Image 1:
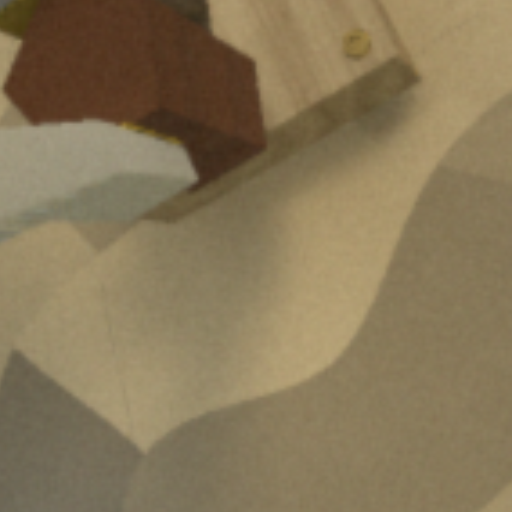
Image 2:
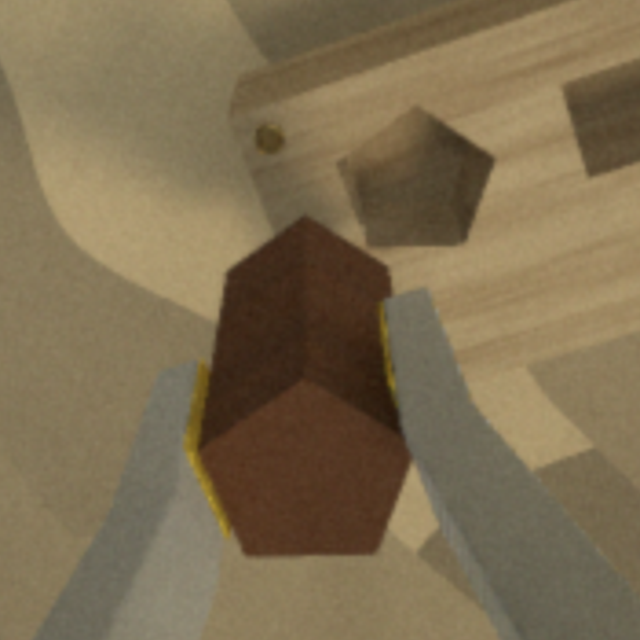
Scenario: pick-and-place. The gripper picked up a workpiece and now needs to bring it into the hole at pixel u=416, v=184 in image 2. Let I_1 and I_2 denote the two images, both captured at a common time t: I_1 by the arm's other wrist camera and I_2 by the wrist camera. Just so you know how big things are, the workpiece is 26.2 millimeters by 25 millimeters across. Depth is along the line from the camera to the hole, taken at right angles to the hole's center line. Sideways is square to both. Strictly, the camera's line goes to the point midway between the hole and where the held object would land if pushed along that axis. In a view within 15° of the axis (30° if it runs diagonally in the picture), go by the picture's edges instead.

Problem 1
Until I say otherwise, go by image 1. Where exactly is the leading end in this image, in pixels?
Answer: (204, 118)
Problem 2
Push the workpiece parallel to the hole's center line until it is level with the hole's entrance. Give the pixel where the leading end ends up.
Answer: (230, 128)
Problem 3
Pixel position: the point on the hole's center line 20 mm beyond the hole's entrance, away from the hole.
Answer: (113, 26)
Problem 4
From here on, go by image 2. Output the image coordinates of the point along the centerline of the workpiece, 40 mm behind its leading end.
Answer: (308, 450)
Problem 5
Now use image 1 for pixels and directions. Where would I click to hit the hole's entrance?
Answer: (159, 50)
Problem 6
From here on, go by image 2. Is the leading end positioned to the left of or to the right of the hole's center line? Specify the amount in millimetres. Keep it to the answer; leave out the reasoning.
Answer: left, 20.0 mm
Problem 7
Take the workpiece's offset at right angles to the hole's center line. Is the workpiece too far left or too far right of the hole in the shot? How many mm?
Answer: Left, 20.0 mm
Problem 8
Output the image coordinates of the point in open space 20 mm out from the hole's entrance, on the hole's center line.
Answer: (429, 236)
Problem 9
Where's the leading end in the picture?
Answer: (308, 292)
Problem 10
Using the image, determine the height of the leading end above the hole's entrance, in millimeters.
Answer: 13.4 mm
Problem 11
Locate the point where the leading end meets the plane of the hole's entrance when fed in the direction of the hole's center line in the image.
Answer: (308, 254)
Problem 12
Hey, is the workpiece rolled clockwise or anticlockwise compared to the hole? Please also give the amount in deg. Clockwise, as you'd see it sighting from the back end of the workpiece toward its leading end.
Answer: 0.0 degrees
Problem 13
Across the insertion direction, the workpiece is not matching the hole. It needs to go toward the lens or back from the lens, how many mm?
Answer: Toward the lens, 10.7 mm.
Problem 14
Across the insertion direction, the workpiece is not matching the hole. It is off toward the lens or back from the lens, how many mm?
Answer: Back from the lens, 10.7 mm.
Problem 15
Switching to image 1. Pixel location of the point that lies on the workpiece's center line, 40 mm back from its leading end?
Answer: (99, 75)
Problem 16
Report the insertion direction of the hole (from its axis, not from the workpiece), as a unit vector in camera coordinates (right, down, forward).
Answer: [0.42, -0.01, 0.91]
